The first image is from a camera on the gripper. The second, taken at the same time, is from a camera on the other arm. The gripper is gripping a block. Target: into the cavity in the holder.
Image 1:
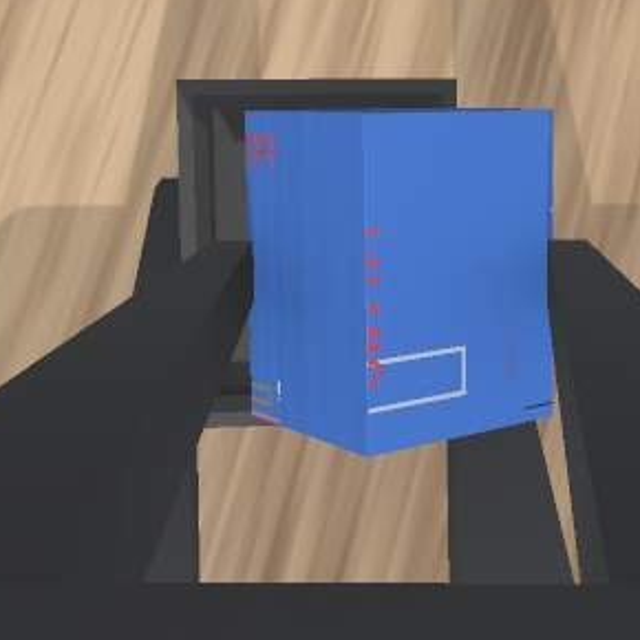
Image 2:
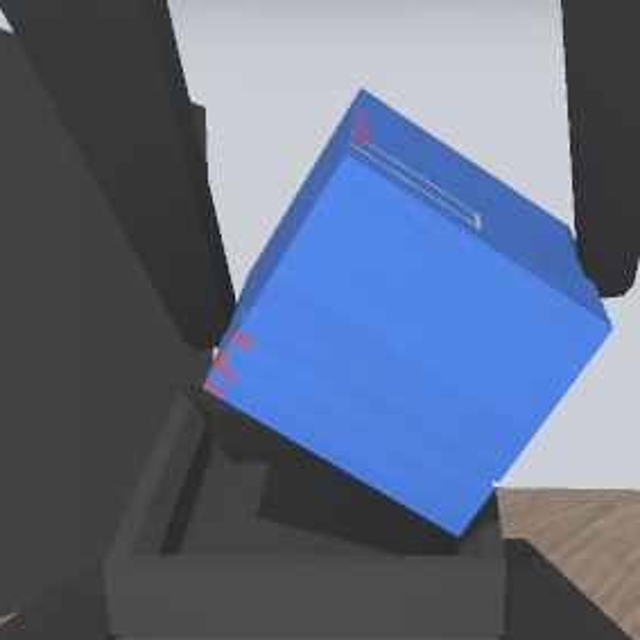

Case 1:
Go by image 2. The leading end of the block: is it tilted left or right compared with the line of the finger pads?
Left

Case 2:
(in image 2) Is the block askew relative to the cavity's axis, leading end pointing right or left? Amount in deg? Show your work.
Leading end at (342, 394)
20 mm back along its center line: (442, 244)
If it were straight, that would be at (338, 214)
The difference has a component of 103.2 px right
At about 9.52 px/mm, that's 103.2 / 9.52 = 10.8 mm
Its tail end leans asin(10.8 / 20) = 33° that way, so its leading end points left
=> Left, 33°

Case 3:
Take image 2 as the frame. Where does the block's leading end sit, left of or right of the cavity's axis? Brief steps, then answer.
Leading end at (342, 394), cavity at (319, 463)
Gap along the axis ≈ 8.1 mm
Pushed straight in, it lands at (344, 460)
Its miss has a component of 24.8 px right
Scale that way ≈ 8.81 px/mm
Offset = 24.8 / 8.81 = 2.8 mm
=> Right

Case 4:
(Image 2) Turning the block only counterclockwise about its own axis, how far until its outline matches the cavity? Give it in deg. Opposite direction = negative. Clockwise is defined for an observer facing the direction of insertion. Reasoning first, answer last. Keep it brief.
Across its leading end, its midline runs from (227, 325) to (452, 459)
Matched to the cavity, that would run from (227, 325) to (452, 459)
So it's rolled about 0°
=> 0

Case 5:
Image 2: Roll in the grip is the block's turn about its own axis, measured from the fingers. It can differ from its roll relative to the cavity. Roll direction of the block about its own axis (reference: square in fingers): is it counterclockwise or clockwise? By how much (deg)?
0°

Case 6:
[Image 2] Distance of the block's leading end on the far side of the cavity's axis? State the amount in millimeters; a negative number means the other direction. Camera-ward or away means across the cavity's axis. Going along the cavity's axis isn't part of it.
0.6

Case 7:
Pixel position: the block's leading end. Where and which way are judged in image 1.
(342, 255)

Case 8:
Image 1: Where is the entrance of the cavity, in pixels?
(321, 253)

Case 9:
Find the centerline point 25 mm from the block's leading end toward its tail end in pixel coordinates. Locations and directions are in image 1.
(459, 274)

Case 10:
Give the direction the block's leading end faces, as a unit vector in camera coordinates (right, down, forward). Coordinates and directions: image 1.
[-0.64, -0.07, 0.77]

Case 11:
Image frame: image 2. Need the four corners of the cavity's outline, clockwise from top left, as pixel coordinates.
(208, 398), (451, 398), (462, 545), (152, 545)

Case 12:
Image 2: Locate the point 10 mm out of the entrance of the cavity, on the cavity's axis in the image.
(317, 380)

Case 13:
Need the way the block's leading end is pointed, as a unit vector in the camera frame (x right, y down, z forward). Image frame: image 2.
[-0.54, 0.75, 0.38]

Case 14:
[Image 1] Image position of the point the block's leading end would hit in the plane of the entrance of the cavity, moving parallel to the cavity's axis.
(340, 247)

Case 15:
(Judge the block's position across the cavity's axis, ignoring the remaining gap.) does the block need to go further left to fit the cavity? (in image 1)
yes
